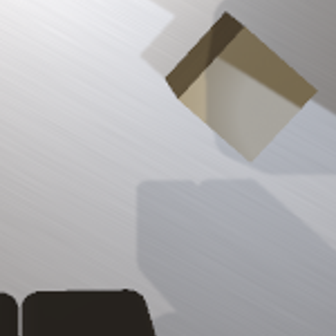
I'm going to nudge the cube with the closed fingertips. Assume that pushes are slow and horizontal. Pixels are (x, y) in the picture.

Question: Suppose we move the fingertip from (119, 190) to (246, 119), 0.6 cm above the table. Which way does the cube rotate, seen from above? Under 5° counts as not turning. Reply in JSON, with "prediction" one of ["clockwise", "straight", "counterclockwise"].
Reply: {"prediction": "counterclockwise"}
